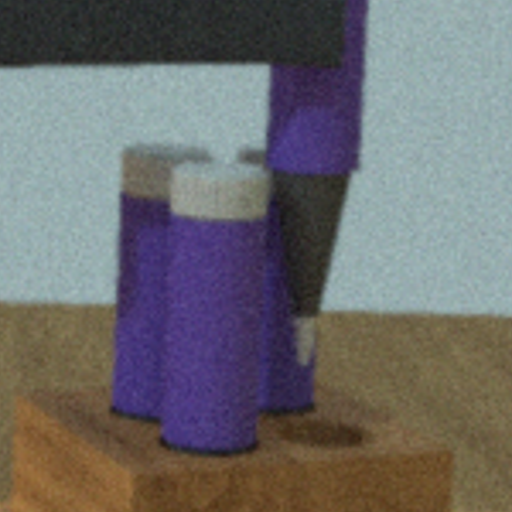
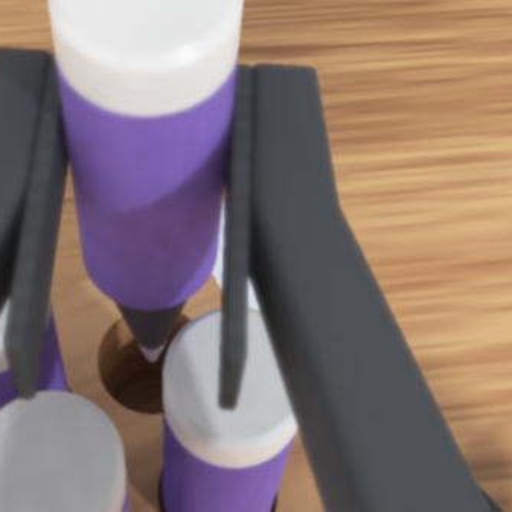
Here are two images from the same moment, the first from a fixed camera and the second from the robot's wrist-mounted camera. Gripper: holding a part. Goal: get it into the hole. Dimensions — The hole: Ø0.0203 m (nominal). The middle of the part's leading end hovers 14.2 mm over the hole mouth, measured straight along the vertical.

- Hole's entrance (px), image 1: (325, 434)
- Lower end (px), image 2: (152, 356)
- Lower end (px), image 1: (302, 363)
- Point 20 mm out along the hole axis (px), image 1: (330, 337)
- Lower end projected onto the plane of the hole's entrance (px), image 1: (299, 433)
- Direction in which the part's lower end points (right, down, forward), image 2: [-0.05, 0.61, 0.79]
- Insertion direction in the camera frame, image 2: [-0.05, 0.61, 0.79]
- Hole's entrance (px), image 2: (153, 358)
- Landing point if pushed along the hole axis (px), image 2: (152, 386)

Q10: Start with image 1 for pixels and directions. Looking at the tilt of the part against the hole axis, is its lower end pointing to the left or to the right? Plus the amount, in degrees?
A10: 0°

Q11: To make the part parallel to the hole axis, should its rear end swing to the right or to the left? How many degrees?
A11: 0°
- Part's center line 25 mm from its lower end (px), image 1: (308, 241)
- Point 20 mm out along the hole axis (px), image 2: (152, 313)
